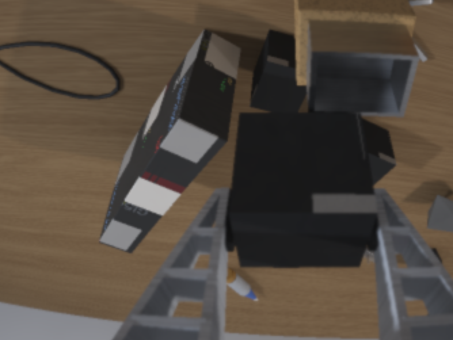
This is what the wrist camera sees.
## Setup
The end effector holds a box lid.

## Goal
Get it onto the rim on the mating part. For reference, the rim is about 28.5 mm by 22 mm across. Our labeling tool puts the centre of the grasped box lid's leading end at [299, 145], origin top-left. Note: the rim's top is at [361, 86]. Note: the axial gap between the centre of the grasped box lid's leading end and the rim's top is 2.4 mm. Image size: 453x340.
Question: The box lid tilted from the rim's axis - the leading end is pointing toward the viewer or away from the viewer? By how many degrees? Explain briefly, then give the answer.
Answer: Leading end at [299, 145]
30 mm back along its center line: [301, 229]
If it were straight, that would be at [301, 229]
The difference has a component of 0.0 px toward the viewer
At about 2.06 px/mm, that's 0.0 / 2.06 = 0.0 mm
Its rear end leans asin(0.0 / 30) = 0° that way
So: 0 deg

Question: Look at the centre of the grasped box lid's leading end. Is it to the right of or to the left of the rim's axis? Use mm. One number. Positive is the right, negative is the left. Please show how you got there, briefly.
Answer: Leading end at [299, 145], rim at [361, 86]
Gap along the axis ≈ 2.4 mm
Pushed straight on, it lands at [299, 140]
Its miss has a component of 67.9 px to the left
Scale that way ≈ 3.45 px/mm
Offset = 67.9 / 3.45 = 19.7 mm
So: -19.7

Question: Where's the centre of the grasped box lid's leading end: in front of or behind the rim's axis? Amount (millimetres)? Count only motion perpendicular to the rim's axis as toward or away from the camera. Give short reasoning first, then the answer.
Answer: Leading end at [299, 145], rim at [361, 86]
Gap along the axis ≈ 2.4 mm
Pushed straight on, it lands at [299, 140]
Its miss has a component of 47.8 px away from the viewer
Scale that way ≈ 2.54 px/mm
Offset = 47.8 / 2.54 = 18.8 mm
So: Behind, 18.8 mm

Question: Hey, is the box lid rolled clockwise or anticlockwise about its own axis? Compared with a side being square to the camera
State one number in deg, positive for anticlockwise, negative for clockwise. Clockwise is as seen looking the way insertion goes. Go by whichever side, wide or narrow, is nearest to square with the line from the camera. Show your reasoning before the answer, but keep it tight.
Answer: Across its leading end, its midline runs from [243, 145] to [354, 146]
Square to the camera, that would run from [243, 147] to [355, 144]
So it's rolled about 3° clockwise
So: -3

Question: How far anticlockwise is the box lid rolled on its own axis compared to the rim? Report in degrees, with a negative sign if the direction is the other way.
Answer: 0

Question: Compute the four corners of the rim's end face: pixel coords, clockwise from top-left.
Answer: [311, 51], [419, 56], [403, 117], [308, 114]

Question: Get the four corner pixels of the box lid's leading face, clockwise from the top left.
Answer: [239, 112], [360, 112], [349, 174], [246, 174]

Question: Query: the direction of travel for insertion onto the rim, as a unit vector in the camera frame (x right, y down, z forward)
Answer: [0.00, -0.83, 0.56]

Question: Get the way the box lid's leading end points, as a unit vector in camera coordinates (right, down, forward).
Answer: [0.00, -0.83, 0.56]

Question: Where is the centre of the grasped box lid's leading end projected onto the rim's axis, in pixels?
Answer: [362, 91]
